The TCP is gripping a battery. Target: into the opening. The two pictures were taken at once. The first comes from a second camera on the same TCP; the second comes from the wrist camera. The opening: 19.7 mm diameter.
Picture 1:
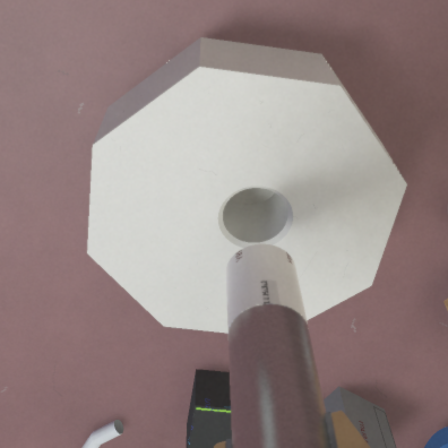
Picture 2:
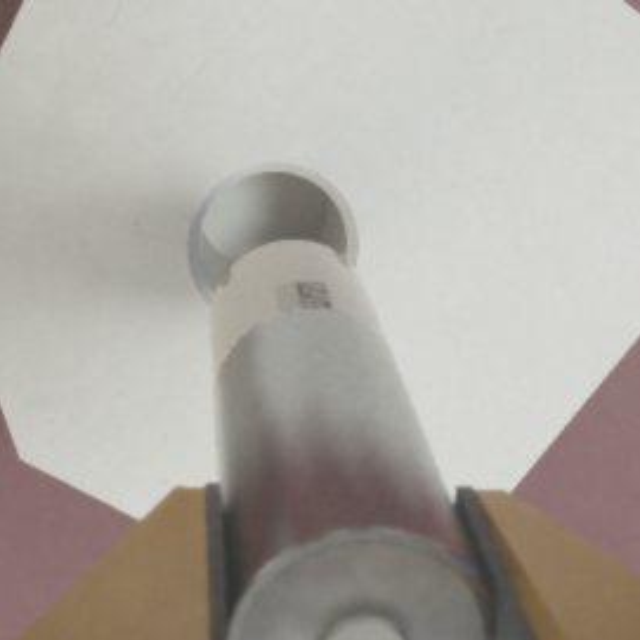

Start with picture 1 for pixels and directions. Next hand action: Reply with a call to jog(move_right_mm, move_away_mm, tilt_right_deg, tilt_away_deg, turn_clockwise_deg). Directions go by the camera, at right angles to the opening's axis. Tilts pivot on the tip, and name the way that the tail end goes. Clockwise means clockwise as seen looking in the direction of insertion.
jog(0.5, 0.1, 0, 0, 0)

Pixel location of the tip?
[260, 271]

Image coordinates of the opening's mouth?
[255, 218]

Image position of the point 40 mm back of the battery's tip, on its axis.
[276, 396]

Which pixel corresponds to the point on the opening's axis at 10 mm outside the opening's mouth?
[258, 237]

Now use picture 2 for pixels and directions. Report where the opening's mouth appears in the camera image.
[273, 250]

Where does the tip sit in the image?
[290, 318]

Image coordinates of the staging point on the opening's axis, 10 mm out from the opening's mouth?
[277, 273]

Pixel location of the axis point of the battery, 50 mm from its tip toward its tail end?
[337, 537]

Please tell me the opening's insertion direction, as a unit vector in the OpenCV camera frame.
[-0.01, -0.52, 0.86]

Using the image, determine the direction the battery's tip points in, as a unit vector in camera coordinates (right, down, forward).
[-0.01, -0.52, 0.86]

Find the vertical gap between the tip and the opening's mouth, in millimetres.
25.6 mm

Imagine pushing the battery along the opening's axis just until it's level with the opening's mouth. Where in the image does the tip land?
[276, 252]

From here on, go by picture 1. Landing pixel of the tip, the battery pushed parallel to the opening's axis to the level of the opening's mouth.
[253, 218]

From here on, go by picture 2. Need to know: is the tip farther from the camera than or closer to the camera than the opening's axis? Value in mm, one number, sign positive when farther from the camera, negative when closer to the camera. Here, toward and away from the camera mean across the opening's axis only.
0.3
